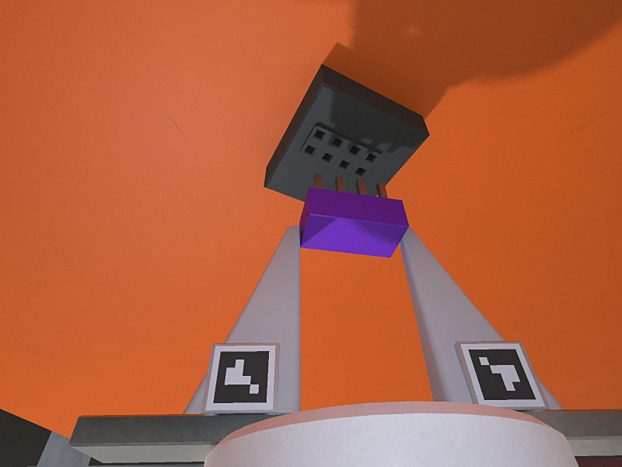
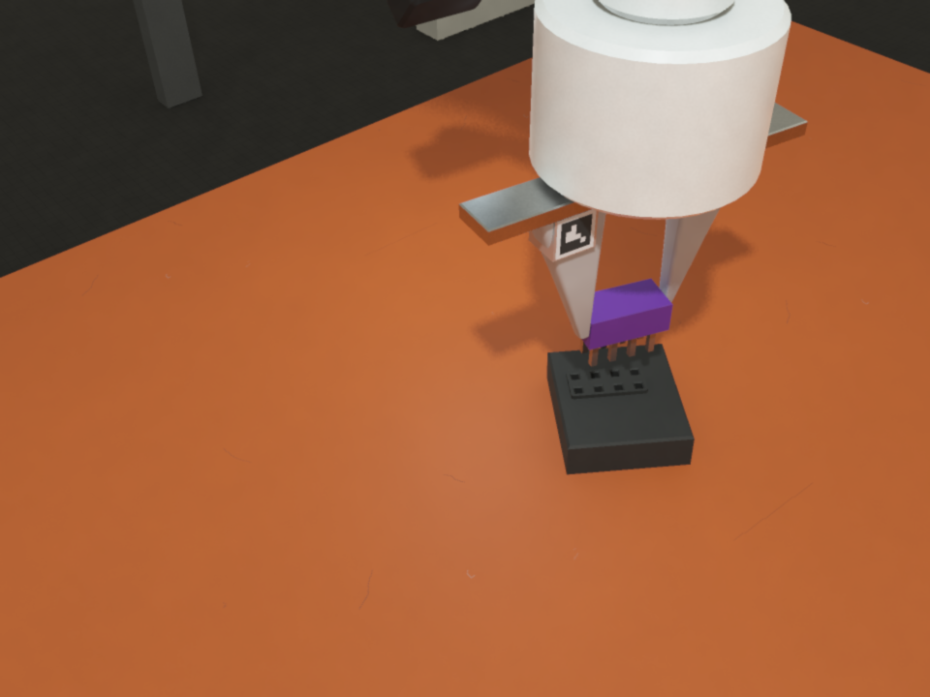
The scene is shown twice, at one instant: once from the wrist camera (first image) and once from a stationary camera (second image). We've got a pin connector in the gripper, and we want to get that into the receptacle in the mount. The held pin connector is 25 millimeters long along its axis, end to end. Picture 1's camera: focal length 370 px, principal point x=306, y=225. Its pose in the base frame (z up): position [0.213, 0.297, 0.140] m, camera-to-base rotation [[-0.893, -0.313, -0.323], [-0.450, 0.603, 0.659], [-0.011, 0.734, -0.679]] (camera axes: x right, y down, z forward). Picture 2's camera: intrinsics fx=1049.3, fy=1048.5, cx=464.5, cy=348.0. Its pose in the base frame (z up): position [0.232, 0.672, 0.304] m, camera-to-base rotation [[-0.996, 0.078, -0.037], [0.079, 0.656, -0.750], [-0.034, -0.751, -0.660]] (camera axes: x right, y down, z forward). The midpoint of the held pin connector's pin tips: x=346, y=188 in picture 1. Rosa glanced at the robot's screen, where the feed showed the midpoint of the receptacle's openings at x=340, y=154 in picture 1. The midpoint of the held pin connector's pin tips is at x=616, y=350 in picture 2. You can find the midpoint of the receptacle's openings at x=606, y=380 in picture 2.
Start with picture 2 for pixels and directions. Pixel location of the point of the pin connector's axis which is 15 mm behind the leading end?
x=619, y=320
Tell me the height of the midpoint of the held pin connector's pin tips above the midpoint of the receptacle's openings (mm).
17.5
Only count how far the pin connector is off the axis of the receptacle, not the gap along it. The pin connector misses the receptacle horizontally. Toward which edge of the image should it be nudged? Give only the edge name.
left
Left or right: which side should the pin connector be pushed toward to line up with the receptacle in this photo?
left
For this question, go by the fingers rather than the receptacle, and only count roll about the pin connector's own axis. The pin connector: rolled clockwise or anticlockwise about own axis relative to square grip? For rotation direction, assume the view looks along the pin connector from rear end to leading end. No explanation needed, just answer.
clockwise
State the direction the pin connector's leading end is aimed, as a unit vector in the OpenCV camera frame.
[0.01, 0.76, 0.65]
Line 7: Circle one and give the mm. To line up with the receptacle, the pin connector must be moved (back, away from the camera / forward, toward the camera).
Back, away from the camera, 1.2 mm
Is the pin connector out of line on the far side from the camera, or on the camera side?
On the camera side, 1.2 mm.
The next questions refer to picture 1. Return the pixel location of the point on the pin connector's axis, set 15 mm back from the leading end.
x=350, y=216
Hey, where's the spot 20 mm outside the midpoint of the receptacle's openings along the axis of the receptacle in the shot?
x=343, y=187
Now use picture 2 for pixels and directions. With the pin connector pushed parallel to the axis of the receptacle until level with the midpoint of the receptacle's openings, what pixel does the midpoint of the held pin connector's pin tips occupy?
x=613, y=383
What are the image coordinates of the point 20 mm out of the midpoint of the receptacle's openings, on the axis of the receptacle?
x=609, y=342
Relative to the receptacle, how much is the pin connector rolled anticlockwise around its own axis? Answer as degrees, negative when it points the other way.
+15
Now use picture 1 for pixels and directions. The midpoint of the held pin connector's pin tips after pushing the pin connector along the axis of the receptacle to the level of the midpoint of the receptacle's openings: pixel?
x=343, y=159
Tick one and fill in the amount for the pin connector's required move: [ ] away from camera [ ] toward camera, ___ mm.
Toward camera, 2.9 mm
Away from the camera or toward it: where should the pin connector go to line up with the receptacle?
Toward it
